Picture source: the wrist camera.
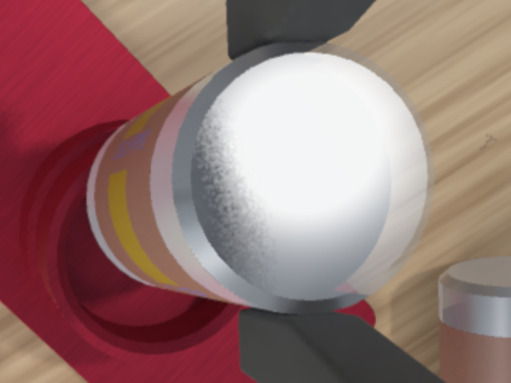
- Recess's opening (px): [159, 253]
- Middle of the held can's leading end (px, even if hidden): [173, 199]
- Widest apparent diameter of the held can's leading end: 159 px
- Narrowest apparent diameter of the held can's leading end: 154 px
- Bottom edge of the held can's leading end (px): [175, 278]
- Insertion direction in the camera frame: [-0.16, -0.19, 0.97]
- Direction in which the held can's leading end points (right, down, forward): [-0.14, -0.02, 0.99]
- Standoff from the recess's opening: 5 mm
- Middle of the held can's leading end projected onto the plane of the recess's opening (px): [167, 195]
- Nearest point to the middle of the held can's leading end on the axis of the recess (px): [165, 258]
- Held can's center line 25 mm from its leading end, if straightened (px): [209, 217]
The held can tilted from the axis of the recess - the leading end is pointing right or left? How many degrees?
1.2° right
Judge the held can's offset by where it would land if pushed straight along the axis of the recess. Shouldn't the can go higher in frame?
No
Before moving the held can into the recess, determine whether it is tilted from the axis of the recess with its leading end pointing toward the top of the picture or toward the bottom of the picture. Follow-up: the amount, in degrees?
9.8° down
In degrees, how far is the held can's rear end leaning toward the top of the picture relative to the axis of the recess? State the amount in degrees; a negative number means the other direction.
9.8
